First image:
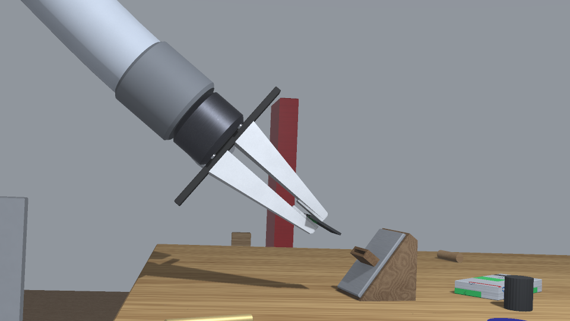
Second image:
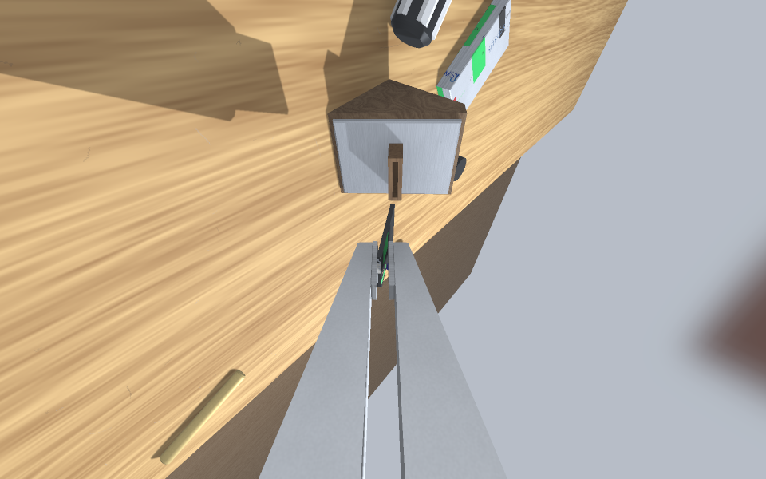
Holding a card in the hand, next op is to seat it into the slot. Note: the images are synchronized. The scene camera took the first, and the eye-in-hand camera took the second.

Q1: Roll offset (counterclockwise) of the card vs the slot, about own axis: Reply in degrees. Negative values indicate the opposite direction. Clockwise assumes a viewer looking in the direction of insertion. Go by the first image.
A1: -1

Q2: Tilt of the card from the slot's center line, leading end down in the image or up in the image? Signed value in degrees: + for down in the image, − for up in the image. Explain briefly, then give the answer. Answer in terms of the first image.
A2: Leading end at (336, 233)
30 mm back along its center line: (307, 215)
If it were straight, that would be at (310, 211)
The difference has a component of 5.4 px down in the image
At about 1.17 px/mm, that's 5.4 / 1.17 = 4.6 mm
Its tail end leans asin(4.6 / 30) = 9° that way, so its leading end points up in the image
Answer: -9

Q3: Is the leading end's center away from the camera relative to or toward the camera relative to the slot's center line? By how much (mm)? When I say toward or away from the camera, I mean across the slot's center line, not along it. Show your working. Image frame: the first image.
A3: The first image: leading end at (336, 233), slot at (358, 251)
The second image: leading end at (392, 221), slot at (395, 180)
Let g be the gap along the axis, d the offset away from the first image's camera, and s the offset downward in the first image
s ≈ 0.6 mm
In the first image it looks 24.9 mm out along the axis: 0.93 g + 0.37 d = 24.9
In the second image it looks 20.0 mm out along the axis: 0.63 g - 0.76 d - 0.12 s = 20.0
Solving: g = 28.0 mm, d = -3.2 mm
Answer: 3.2 mm toward
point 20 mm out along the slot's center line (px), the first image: (342, 237)
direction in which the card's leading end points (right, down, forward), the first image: [0.83, 0.51, 0.24]
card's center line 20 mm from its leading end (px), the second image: (384, 251)
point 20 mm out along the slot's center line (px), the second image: (394, 206)
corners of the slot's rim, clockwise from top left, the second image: (392, 162), (398, 162), (397, 197), (392, 197)
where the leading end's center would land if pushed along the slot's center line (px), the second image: (393, 184)
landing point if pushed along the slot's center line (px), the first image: (359, 252)
